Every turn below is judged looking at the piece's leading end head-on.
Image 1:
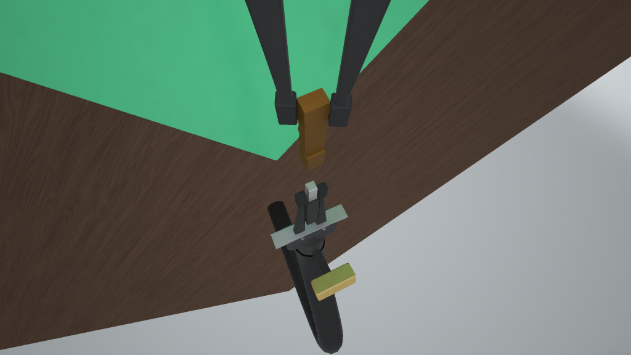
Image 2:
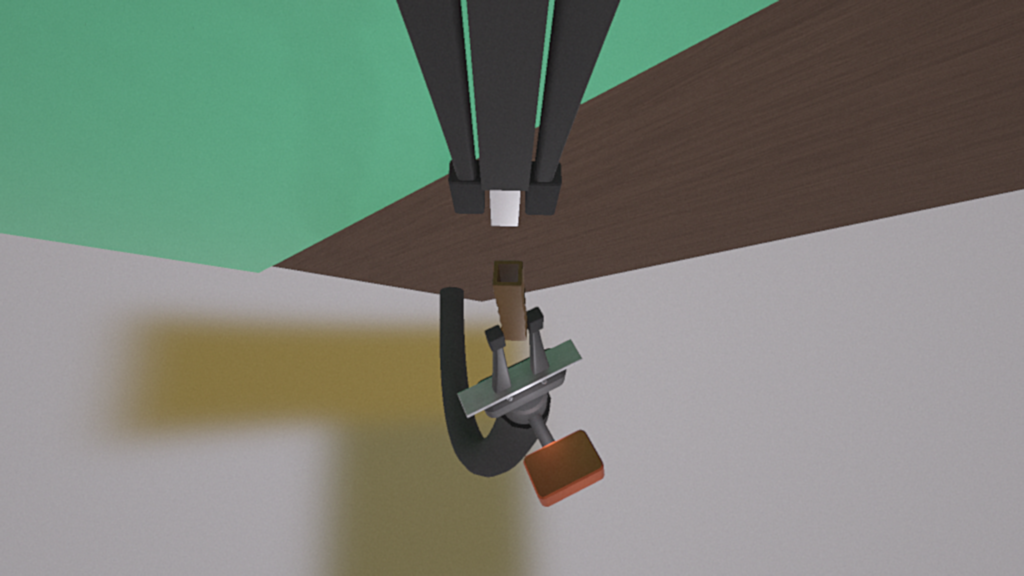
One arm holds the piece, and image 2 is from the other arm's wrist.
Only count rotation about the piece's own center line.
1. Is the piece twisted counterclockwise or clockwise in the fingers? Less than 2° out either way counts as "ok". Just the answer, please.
Clockwise
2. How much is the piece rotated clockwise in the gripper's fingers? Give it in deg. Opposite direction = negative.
+28
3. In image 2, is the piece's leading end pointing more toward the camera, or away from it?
Toward
